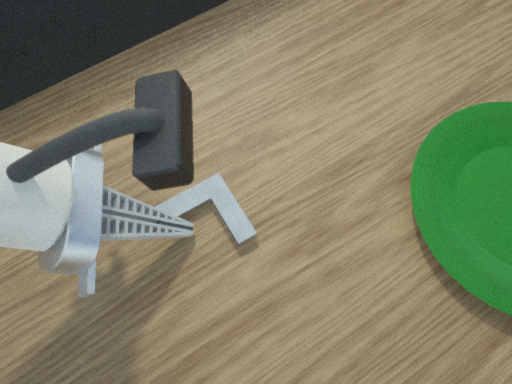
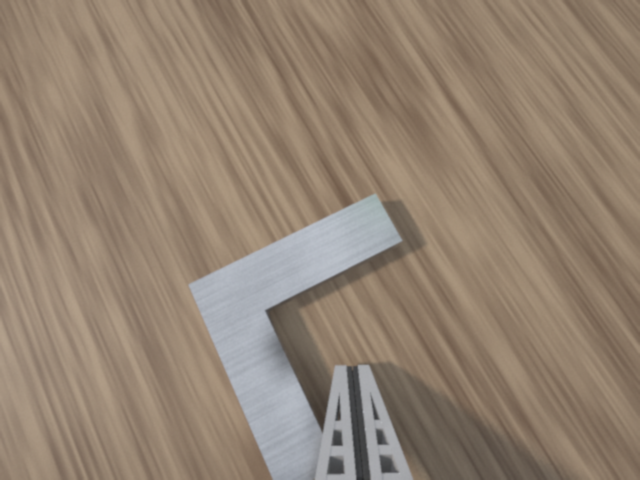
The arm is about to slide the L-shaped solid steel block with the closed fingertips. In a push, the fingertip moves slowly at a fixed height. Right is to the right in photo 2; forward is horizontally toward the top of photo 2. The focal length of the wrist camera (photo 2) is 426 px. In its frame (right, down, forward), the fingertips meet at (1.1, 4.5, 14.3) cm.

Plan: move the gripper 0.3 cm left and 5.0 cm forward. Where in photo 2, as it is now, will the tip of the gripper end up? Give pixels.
(341, 228)

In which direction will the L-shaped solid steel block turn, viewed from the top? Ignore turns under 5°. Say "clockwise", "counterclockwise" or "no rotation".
counterclockwise
